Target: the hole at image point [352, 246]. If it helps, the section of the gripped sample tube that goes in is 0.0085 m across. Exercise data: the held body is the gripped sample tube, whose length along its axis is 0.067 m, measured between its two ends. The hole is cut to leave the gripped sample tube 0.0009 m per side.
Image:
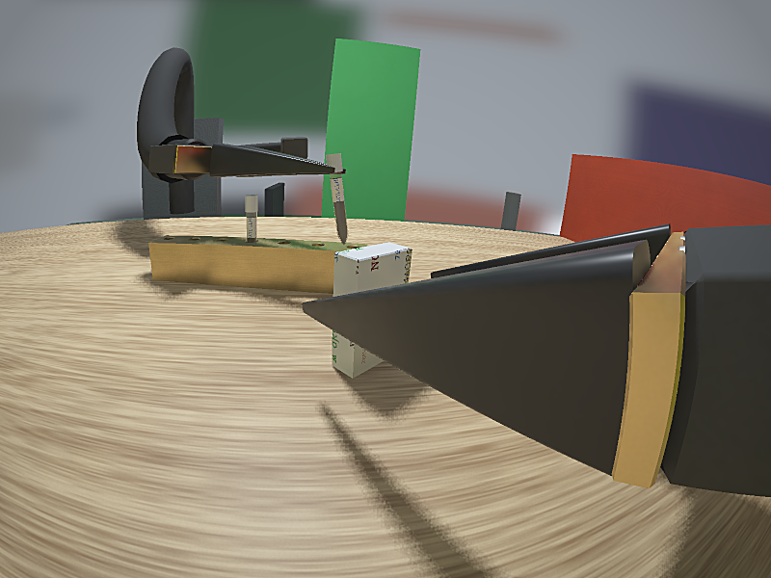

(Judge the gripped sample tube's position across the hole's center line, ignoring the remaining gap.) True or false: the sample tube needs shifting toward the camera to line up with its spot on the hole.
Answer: False
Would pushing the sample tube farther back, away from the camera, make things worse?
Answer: No
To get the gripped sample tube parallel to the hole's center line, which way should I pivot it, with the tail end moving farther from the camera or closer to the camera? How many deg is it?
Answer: farther, 2 degrees
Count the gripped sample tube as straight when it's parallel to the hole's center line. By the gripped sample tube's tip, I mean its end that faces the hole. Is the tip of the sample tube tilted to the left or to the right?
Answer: The tip is tilted to the right.
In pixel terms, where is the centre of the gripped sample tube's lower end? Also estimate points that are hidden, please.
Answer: (344, 244)
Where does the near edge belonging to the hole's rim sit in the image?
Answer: (352, 248)
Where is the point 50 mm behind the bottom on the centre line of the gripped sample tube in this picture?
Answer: (336, 178)
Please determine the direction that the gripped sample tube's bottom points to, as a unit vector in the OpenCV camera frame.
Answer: [0.08, 0.91, 0.40]
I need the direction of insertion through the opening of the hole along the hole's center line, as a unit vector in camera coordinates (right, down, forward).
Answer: [-0.09, 0.93, 0.36]
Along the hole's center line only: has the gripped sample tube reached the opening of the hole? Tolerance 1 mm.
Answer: no
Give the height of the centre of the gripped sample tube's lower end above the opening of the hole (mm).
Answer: 5 mm
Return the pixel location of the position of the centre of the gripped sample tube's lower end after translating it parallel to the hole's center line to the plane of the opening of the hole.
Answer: (343, 250)
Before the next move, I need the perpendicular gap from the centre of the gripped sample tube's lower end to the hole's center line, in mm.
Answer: 16 mm
